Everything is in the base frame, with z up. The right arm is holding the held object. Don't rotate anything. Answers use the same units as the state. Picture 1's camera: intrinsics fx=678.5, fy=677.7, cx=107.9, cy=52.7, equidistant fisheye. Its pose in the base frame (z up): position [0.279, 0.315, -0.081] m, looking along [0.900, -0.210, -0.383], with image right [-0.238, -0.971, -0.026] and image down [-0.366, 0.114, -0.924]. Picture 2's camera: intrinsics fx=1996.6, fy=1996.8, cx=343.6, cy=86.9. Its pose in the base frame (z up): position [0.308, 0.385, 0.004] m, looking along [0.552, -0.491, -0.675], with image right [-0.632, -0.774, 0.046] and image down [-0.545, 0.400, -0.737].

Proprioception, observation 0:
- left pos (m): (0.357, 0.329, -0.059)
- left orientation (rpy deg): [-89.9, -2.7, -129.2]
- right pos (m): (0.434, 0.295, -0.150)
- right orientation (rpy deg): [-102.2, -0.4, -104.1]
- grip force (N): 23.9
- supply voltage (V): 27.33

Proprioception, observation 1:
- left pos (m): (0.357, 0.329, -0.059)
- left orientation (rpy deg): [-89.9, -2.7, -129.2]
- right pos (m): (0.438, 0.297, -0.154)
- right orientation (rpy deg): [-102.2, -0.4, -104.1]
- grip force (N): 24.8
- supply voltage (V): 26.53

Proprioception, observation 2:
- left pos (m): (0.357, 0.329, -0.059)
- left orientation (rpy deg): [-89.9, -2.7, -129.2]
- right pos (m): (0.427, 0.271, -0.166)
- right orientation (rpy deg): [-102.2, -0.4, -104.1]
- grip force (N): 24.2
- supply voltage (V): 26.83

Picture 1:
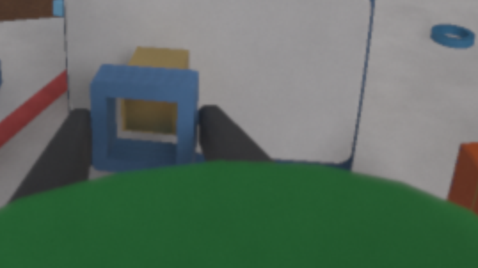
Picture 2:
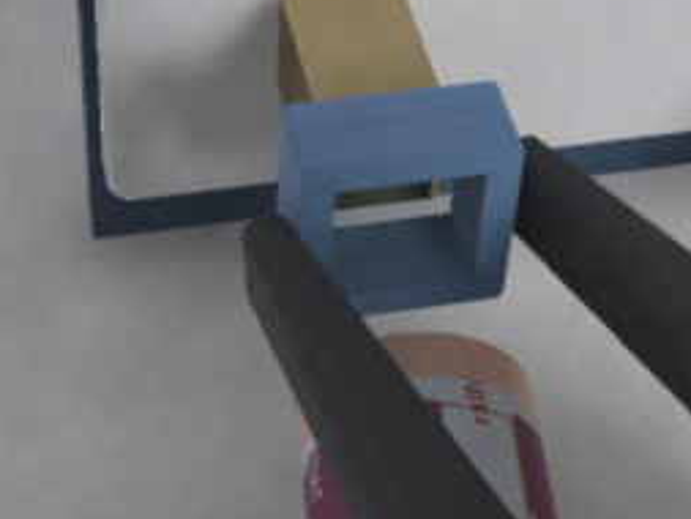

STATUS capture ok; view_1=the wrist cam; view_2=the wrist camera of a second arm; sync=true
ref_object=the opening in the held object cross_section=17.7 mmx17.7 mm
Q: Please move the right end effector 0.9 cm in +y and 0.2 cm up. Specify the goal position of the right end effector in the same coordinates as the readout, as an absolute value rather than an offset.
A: (0.427, 0.280, -0.164)
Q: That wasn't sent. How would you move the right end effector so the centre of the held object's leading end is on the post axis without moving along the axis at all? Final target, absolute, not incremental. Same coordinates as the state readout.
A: (0.427, 0.271, -0.166)
